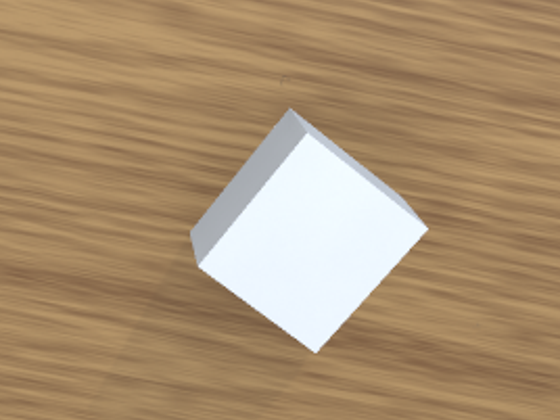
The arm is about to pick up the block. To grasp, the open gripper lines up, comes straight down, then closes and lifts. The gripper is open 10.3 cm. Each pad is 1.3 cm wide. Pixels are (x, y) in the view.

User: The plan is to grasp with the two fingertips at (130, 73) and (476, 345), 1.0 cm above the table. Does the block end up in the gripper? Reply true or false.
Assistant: true
